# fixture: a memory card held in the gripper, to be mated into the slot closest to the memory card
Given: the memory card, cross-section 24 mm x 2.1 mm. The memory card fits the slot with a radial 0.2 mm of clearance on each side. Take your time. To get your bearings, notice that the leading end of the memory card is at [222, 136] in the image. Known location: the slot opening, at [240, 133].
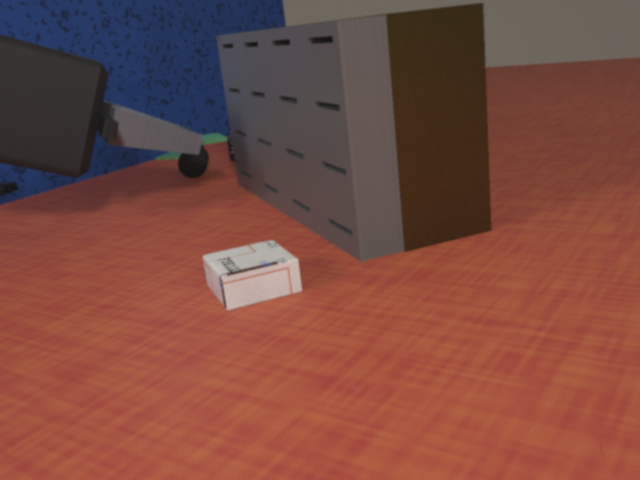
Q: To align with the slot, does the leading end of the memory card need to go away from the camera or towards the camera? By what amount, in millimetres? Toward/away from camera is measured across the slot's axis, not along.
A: Unclear from this view: somewhere between 4 mm towards and 6 mm away. I'd look again from closer, or from another side.

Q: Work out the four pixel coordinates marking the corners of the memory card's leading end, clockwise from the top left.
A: [217, 132], [227, 136], [227, 140], [217, 136]

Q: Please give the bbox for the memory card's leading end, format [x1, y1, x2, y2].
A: [217, 132, 227, 140]

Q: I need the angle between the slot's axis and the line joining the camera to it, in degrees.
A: 76°

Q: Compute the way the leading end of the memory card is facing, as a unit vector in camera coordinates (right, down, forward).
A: [0.92, -0.21, 0.33]

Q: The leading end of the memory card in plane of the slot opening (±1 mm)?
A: no

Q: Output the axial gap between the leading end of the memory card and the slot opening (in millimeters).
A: 11 mm

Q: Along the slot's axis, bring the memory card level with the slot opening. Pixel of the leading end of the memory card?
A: [240, 133]
